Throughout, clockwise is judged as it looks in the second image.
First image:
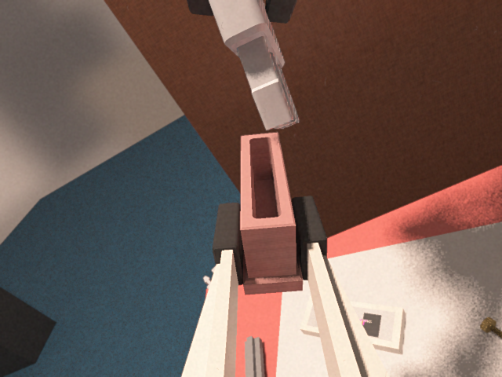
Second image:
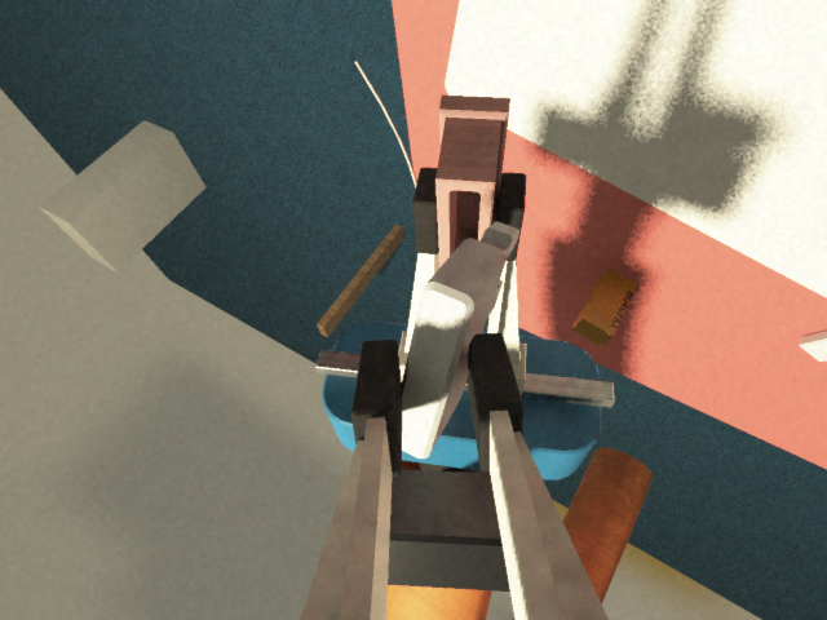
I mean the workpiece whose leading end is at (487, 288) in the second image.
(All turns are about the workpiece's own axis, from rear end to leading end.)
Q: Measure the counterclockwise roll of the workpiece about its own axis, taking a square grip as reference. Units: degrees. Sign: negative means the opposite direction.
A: -15
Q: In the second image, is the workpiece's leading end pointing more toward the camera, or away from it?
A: Away
